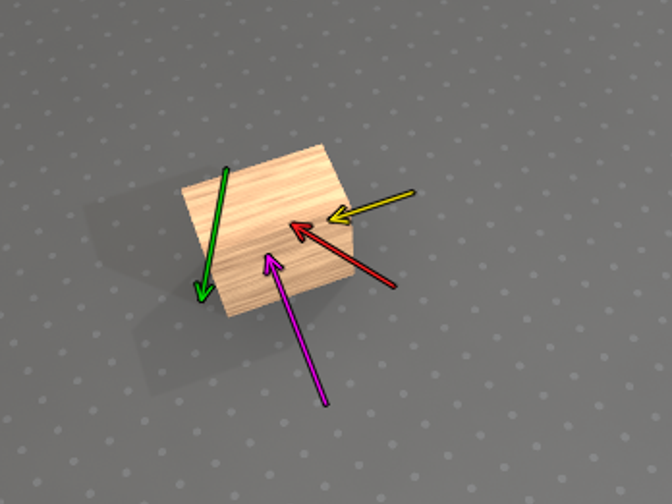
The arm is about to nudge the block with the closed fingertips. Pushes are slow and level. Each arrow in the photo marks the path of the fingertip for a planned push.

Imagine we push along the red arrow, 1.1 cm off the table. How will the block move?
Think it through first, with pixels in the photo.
The push goes from (393, 286) to (293, 224).
In the photo, it goes mostly left.
The center of mass is at (273, 234). Projected to the push's height, it's at (276, 249).
The push's line passes above the center of mass.
Pushing left, above the center of mass, turns it counterclockwise.
Answer: It slides, and turns counterclockwise by about 45° (seen from above).
